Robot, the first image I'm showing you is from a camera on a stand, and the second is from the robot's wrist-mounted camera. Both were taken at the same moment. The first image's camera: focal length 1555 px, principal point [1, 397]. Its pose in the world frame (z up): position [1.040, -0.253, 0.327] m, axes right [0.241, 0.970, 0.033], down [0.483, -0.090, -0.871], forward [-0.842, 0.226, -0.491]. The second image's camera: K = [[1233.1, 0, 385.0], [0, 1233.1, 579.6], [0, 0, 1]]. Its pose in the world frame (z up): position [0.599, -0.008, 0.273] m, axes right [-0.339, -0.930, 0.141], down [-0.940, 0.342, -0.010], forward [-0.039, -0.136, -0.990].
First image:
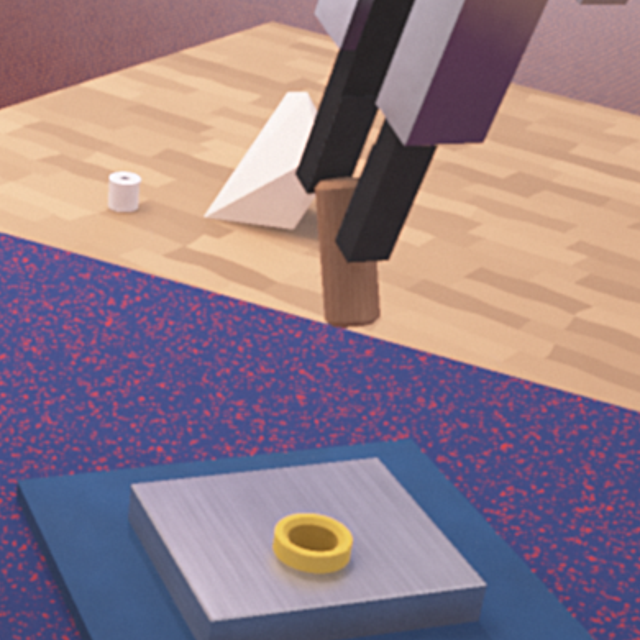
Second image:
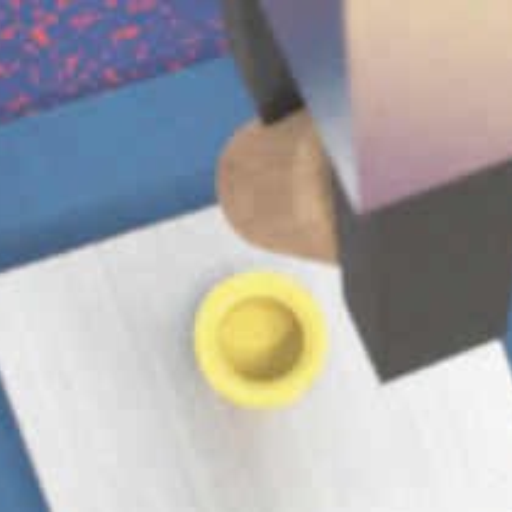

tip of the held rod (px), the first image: [352, 324]
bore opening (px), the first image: [313, 534]
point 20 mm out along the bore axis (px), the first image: [321, 484]
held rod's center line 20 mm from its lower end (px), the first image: [348, 260]
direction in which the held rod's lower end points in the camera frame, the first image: [0.11, 0.98, 0.19]
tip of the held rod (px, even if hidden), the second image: [278, 185]
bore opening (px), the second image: [261, 336]
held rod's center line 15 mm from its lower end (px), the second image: [306, 185]
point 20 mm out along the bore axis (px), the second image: [266, 314]
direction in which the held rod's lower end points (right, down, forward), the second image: [-0.31, -0.29, 0.91]
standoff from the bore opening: 82 mm
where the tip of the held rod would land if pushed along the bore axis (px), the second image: [255, 321]
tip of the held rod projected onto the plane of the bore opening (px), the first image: [318, 539]

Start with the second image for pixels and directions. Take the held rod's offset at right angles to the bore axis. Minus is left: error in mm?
-1 mm

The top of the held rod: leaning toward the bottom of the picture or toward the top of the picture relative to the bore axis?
down

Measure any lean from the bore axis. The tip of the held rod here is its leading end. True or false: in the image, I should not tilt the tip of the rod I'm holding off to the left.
True

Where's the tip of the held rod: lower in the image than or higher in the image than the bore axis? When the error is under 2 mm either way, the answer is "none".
higher

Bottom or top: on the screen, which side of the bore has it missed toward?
top

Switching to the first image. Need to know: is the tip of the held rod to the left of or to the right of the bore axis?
right

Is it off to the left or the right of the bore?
right
